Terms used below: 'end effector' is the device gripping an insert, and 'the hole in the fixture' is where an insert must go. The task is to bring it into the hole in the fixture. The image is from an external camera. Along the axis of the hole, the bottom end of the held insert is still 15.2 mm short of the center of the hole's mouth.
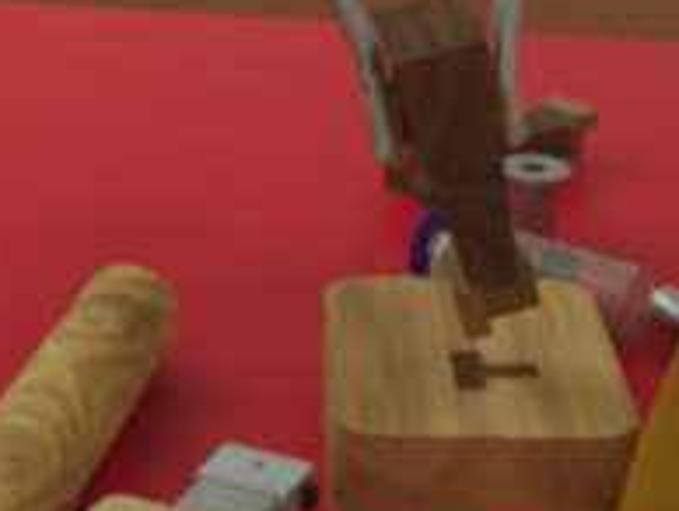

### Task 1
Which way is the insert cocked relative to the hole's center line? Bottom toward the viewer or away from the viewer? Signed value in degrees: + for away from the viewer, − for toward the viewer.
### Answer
8.3

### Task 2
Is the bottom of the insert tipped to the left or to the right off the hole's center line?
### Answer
right

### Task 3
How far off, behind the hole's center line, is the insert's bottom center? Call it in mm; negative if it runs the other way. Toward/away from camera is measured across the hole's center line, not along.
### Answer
4.3
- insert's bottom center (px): (499, 310)
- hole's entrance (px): (495, 370)
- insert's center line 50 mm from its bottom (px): (457, 146)
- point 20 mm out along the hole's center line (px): (499, 300)
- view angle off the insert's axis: 58.4°
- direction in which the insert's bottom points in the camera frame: [0.24, 0.92, 0.32]
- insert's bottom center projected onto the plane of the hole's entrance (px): (496, 363)
